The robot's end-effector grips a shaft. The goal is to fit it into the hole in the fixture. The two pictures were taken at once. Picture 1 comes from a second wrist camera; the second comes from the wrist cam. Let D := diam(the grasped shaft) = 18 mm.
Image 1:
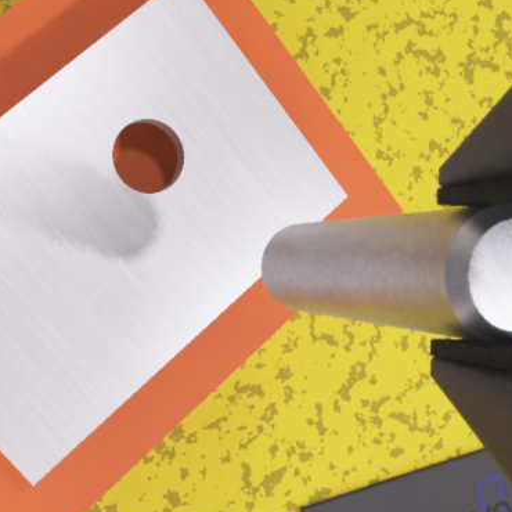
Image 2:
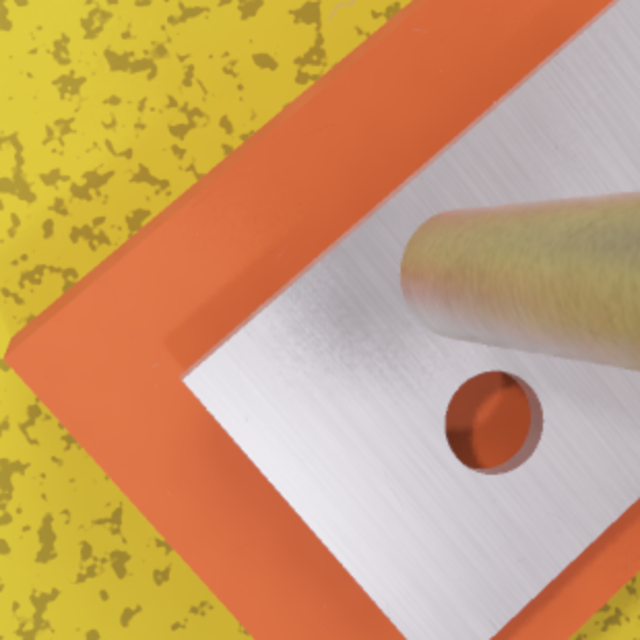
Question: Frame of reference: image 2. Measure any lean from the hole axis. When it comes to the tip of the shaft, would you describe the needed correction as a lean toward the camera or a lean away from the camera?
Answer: Away
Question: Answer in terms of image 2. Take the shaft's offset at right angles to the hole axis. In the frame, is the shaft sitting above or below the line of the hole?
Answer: Above
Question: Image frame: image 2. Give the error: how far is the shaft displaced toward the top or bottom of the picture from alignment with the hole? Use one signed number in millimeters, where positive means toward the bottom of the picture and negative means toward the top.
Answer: -21.0 mm
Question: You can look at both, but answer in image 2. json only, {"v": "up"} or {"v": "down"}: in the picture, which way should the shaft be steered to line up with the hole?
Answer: {"v": "down"}
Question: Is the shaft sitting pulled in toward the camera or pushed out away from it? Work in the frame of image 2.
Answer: Pulled in toward the camera, 26.6 mm.
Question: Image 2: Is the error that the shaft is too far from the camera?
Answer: No
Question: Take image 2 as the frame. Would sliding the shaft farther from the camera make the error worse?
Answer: No
